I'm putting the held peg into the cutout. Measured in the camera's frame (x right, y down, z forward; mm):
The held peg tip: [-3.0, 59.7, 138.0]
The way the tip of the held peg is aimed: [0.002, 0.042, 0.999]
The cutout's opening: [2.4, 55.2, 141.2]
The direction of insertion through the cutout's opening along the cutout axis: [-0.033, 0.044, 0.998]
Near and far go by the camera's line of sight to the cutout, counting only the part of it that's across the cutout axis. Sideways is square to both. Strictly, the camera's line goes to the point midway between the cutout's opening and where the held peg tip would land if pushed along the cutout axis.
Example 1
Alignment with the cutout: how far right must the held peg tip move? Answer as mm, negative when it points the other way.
5.8

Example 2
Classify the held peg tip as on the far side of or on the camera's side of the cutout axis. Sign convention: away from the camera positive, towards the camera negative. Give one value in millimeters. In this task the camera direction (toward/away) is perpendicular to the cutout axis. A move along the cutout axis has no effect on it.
4.2

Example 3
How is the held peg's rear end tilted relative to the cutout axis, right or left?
left
